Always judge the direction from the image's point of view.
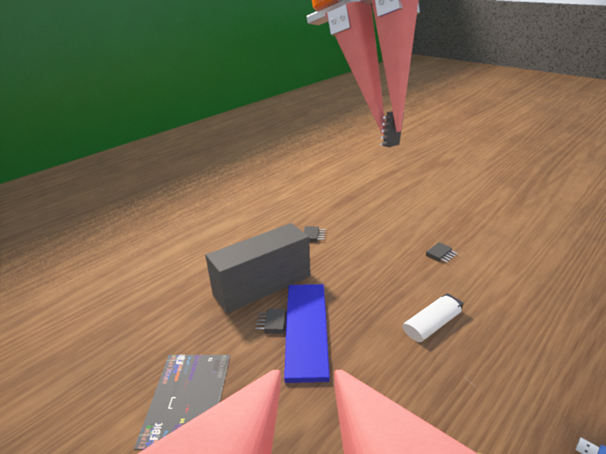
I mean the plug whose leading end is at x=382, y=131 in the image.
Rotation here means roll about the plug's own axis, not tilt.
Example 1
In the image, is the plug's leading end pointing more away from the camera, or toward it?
toward

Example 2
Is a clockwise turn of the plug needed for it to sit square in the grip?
no
